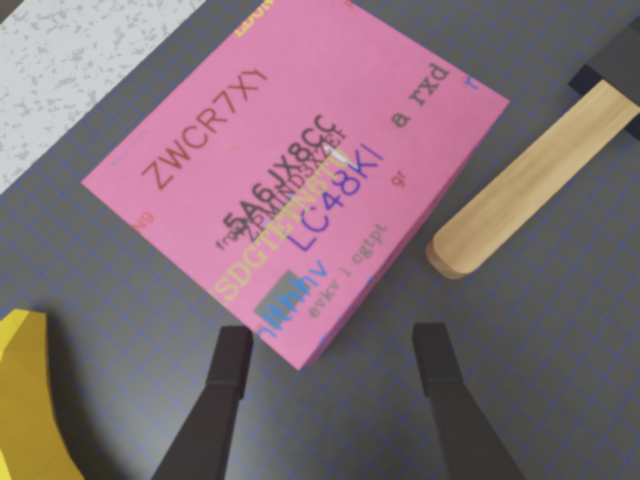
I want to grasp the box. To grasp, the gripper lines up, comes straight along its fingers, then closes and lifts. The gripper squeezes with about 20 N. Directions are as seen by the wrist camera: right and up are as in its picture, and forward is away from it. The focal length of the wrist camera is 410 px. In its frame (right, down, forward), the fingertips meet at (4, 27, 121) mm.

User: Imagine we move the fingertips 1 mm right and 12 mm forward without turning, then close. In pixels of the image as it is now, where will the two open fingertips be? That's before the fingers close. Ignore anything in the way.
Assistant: (262, 326) and (407, 324)

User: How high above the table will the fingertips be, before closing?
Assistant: 16 mm

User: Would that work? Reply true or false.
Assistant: false

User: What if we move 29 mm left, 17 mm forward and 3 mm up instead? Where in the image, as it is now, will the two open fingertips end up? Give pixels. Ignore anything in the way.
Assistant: (174, 314) and (313, 312)

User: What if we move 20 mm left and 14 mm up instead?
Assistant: (185, 286) and (343, 283)

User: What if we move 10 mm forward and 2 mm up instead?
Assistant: (257, 320) and (405, 318)

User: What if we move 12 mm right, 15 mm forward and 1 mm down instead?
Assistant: (295, 326) and (437, 323)
